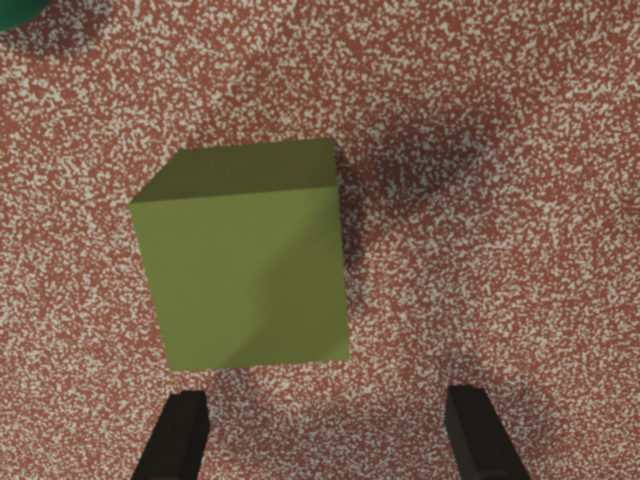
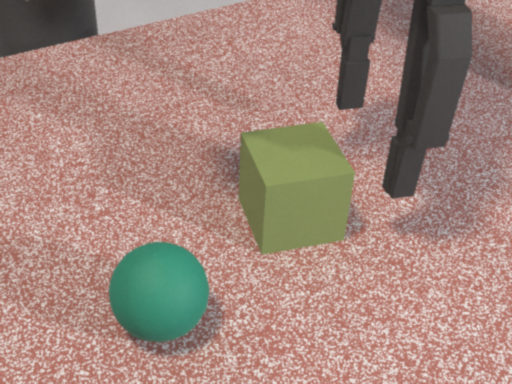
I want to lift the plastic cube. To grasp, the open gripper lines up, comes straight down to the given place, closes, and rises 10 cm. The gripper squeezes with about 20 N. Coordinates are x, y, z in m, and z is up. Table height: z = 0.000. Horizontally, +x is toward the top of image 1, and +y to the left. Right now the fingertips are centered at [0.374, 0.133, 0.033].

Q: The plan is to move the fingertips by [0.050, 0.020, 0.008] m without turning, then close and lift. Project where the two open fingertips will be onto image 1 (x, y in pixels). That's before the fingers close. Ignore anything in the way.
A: [102, 276] and [391, 270]

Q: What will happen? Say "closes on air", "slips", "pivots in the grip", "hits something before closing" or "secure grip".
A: secure grip
